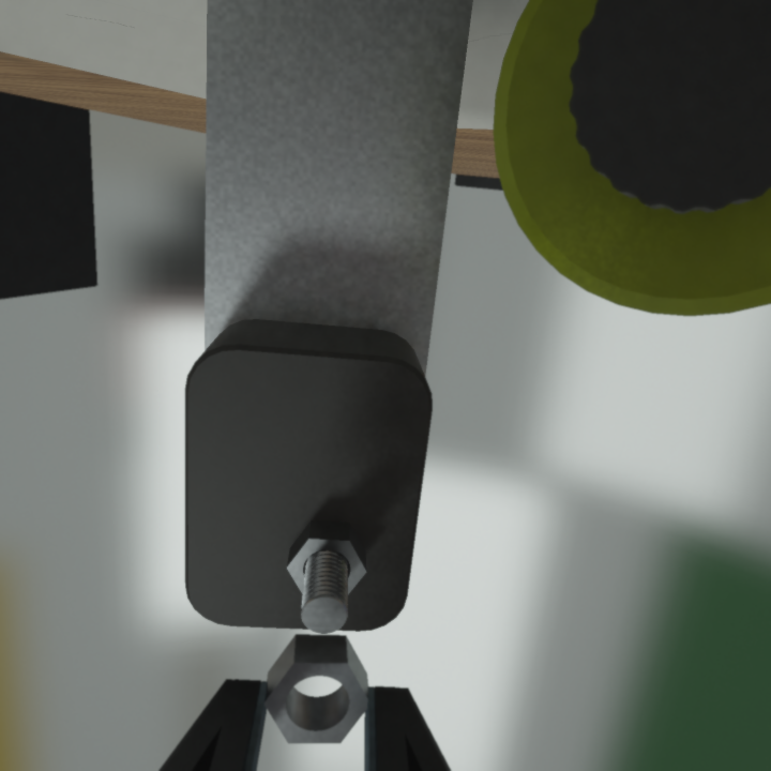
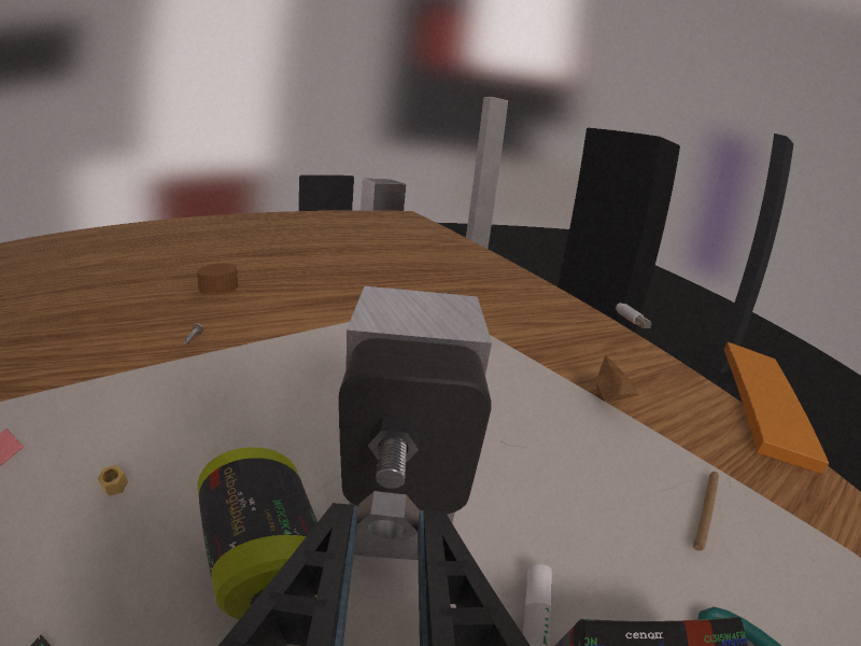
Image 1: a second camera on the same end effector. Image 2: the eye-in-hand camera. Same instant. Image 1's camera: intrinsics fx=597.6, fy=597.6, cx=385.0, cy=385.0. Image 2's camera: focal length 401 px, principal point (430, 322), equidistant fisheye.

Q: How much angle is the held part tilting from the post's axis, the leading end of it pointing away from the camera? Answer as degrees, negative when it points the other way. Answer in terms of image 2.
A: -6
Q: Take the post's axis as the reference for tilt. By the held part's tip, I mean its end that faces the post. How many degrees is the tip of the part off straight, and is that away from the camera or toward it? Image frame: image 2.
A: 6°, toward the camera
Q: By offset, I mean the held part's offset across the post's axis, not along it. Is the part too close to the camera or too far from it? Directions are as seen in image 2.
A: Too close
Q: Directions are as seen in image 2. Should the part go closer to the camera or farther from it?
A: Farther
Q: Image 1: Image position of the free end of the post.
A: (324, 615)
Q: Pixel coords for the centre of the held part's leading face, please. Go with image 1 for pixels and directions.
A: (318, 670)
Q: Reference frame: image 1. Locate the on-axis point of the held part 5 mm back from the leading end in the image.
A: (317, 703)
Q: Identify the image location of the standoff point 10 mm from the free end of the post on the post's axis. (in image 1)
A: (320, 678)
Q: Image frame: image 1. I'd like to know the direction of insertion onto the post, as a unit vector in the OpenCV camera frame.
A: [-0.06, -0.31, 0.95]
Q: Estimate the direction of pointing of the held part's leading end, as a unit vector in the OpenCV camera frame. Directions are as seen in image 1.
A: [-0.10, -0.21, 0.97]
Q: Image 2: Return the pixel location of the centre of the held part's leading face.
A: (389, 506)
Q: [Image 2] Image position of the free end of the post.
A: (390, 479)
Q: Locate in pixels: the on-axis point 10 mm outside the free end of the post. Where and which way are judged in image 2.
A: (386, 518)
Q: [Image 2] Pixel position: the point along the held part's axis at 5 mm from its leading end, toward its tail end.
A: (386, 529)
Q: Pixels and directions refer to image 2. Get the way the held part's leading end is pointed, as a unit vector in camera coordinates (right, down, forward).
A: [0.03, -0.51, 0.86]
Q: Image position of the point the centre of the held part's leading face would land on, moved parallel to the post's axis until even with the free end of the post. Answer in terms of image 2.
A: (392, 475)
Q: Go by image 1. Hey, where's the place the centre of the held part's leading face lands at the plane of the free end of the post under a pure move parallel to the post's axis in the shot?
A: (321, 623)
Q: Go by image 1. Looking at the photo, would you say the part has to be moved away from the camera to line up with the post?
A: No
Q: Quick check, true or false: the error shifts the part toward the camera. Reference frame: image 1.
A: False
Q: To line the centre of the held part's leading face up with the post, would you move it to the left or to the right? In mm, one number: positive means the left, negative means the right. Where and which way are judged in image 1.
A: -0.4
